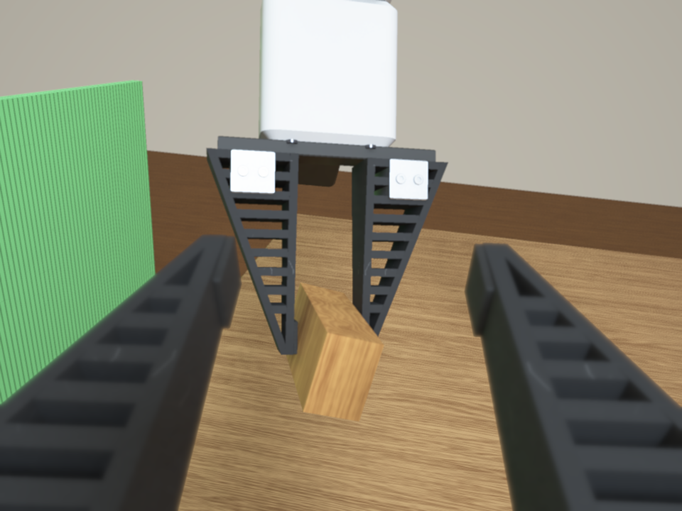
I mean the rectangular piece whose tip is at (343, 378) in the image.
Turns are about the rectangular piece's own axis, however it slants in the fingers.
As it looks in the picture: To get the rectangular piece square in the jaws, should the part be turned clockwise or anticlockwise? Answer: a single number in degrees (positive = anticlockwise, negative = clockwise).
+13.3
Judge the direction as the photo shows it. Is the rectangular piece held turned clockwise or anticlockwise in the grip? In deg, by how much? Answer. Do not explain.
clockwise, 13.3°
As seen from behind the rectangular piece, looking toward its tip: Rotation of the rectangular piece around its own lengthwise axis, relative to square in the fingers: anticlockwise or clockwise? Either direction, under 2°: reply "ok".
anticlockwise
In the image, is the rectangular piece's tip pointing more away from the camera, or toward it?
toward
